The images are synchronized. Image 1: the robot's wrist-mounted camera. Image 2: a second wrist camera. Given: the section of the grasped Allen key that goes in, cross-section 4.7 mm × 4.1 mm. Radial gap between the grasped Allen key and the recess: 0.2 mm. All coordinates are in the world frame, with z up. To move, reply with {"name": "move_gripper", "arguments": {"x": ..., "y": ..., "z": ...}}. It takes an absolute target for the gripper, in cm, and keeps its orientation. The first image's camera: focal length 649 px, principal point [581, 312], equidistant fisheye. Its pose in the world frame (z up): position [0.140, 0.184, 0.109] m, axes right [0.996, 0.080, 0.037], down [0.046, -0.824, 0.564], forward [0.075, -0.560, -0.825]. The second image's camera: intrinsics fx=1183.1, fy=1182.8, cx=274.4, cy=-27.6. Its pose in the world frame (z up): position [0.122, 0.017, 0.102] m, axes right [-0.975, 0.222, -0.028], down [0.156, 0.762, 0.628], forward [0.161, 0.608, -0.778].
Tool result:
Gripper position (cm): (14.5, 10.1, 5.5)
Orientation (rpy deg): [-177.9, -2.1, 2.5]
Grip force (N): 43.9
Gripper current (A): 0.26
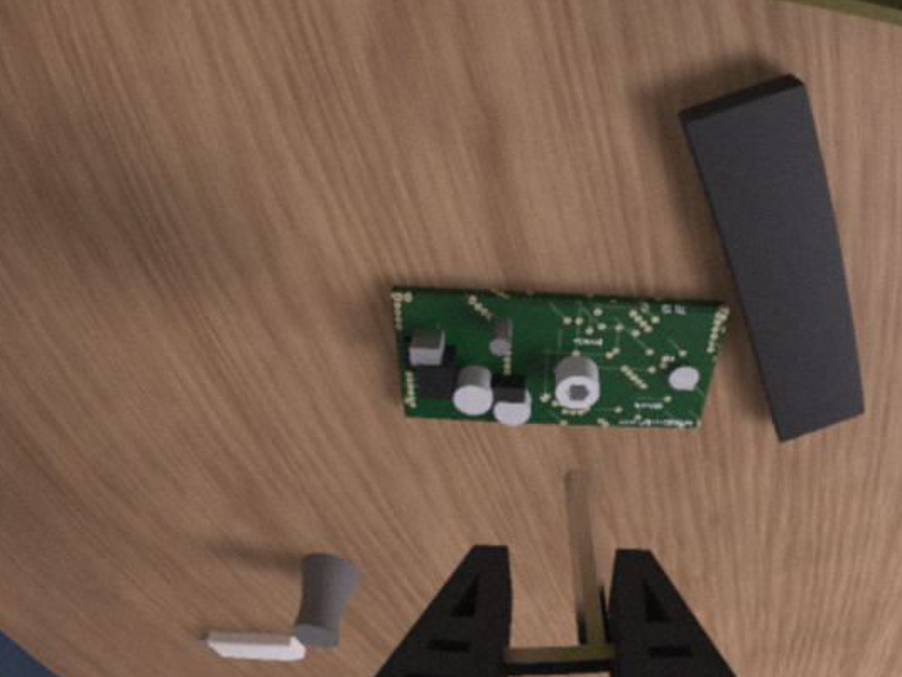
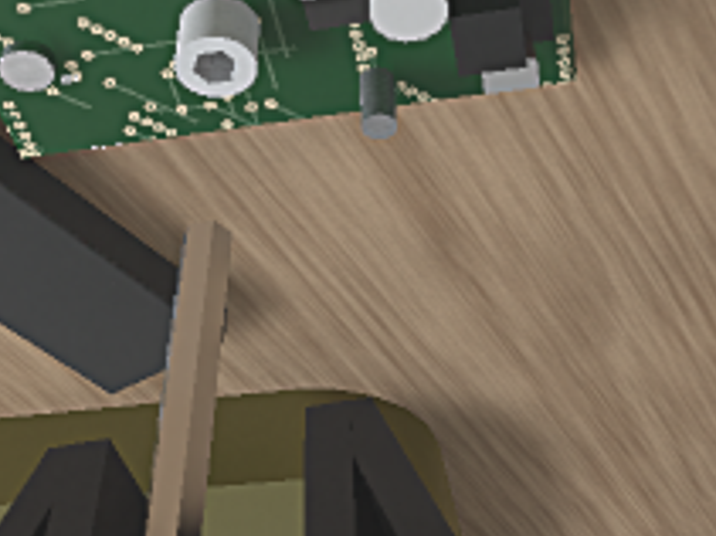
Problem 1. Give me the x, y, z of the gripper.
(14.5, 10.1, 5.5)
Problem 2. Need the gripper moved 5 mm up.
{"name": "move_gripper", "arguments": {"x": 14.5, "y": 10.1, "z": 6.0}}
